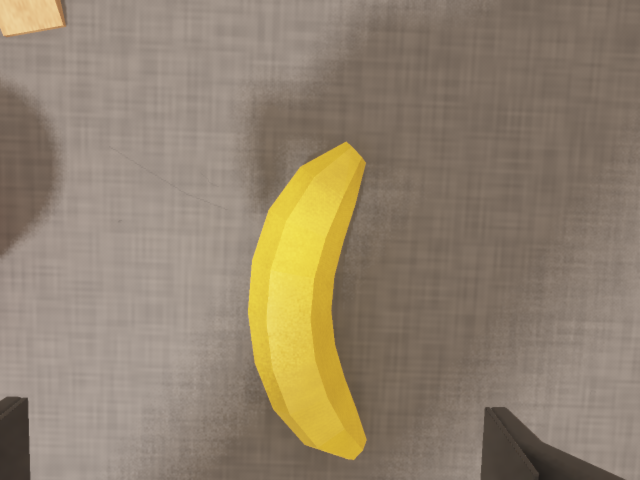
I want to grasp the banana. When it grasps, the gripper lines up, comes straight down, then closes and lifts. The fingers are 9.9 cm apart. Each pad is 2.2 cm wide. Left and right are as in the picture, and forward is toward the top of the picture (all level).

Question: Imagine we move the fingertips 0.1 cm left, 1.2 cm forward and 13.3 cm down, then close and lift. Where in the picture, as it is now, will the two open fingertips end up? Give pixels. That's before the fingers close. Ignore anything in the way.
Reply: (163, 280) and (395, 286)

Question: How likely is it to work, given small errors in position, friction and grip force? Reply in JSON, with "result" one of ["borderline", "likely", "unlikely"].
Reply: {"result": "likely"}
